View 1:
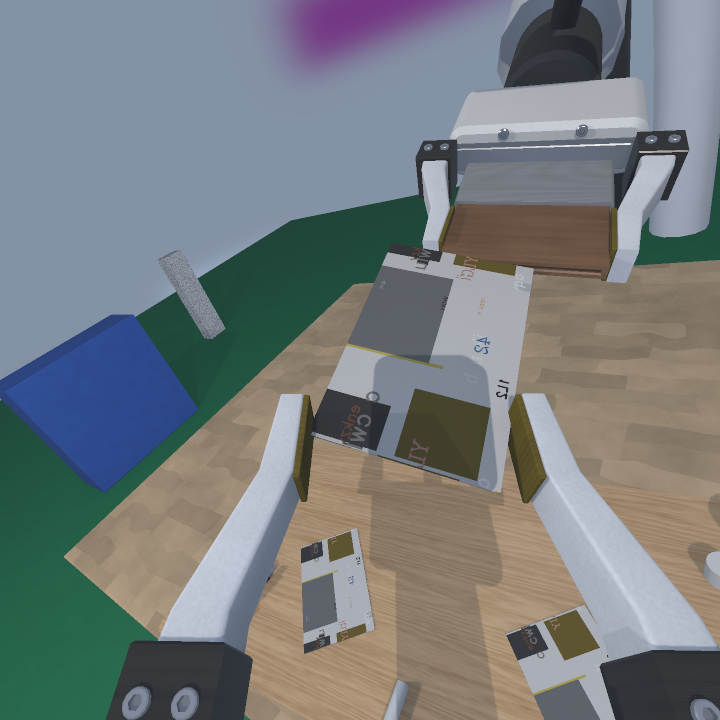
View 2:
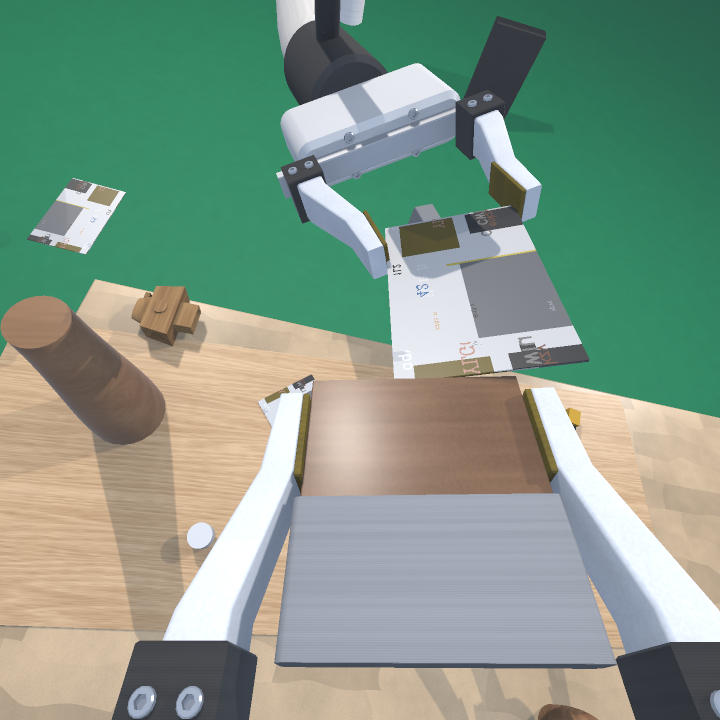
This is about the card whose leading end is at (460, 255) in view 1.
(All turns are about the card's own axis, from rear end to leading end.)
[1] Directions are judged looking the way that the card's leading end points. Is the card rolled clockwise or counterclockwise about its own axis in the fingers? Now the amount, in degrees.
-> 1° counterclockwise
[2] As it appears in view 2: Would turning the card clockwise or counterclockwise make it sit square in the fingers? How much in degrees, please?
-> 1° counterclockwise
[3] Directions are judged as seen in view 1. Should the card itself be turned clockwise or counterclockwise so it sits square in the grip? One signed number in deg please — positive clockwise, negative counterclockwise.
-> 1
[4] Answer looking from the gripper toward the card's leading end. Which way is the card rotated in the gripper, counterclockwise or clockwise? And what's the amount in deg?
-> 1° counterclockwise
